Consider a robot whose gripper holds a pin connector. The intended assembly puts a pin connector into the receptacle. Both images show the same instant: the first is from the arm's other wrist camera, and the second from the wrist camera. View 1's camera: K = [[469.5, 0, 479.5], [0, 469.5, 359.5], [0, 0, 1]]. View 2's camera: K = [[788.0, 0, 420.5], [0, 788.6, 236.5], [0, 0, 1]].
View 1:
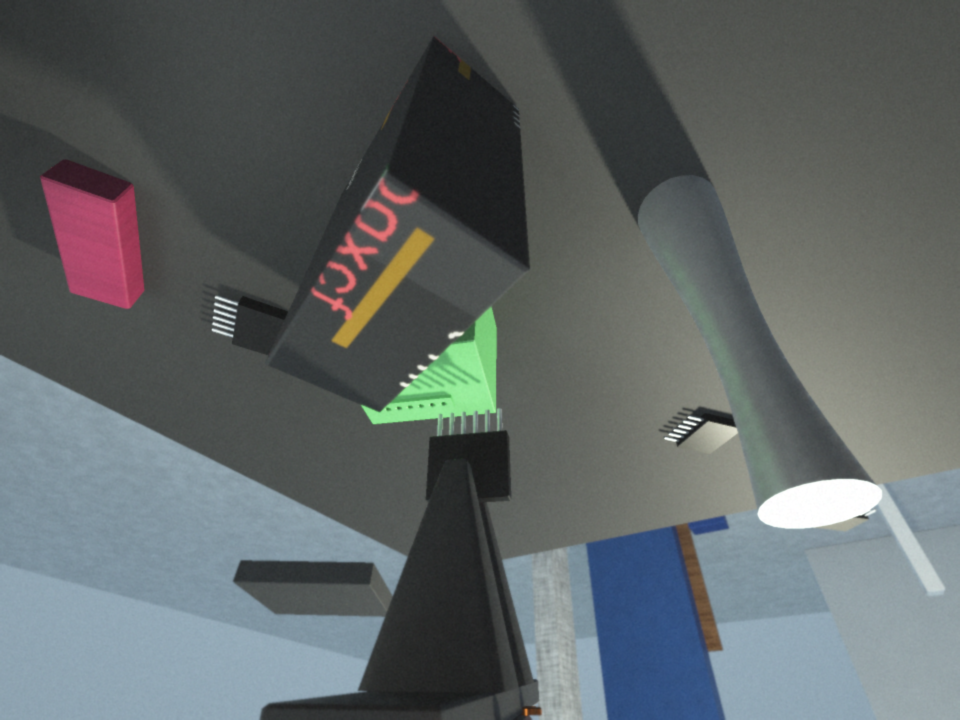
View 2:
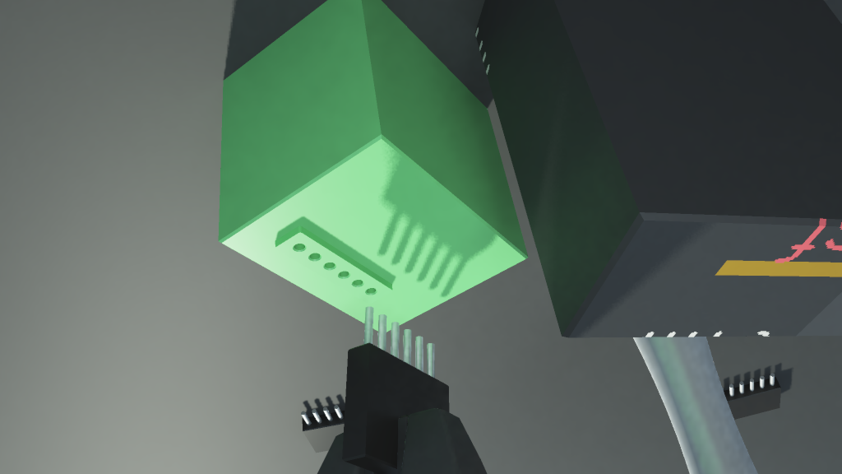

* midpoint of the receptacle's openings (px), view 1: (415, 406)
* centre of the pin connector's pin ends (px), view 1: (469, 412)
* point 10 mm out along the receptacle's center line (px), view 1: (411, 434)
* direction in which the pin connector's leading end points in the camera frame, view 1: [0.00, -0.84, 0.54]
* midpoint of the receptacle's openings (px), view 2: (337, 270)
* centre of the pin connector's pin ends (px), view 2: (401, 327)
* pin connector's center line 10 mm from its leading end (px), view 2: (400, 381)
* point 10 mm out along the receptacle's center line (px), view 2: (341, 322)
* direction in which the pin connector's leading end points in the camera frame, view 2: [0.00, -0.84, 0.54]
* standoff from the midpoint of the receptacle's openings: 3.6 mm
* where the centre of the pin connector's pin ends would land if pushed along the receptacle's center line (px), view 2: (399, 309)
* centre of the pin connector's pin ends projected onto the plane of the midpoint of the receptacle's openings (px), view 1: (470, 402)
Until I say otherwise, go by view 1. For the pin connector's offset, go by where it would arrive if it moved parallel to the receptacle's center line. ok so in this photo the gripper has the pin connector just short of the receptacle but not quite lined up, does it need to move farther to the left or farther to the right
farther to the left
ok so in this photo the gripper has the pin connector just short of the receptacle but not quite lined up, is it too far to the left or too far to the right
too far to the right
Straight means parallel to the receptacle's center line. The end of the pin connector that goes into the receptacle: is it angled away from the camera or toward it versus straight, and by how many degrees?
Toward the camera, 9°
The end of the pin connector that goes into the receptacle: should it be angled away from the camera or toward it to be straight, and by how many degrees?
Away from the camera, 9°
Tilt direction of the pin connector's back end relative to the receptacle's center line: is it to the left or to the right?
right
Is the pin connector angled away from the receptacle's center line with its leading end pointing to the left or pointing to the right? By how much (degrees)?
3° left
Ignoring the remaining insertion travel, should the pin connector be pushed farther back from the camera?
Yes.
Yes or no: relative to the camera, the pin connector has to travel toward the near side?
No
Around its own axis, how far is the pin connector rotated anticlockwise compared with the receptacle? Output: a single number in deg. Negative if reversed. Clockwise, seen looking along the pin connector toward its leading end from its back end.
0
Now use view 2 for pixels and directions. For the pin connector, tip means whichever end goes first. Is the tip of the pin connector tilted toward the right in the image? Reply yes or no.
yes
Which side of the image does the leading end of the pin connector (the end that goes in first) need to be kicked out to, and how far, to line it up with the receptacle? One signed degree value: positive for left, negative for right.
8°
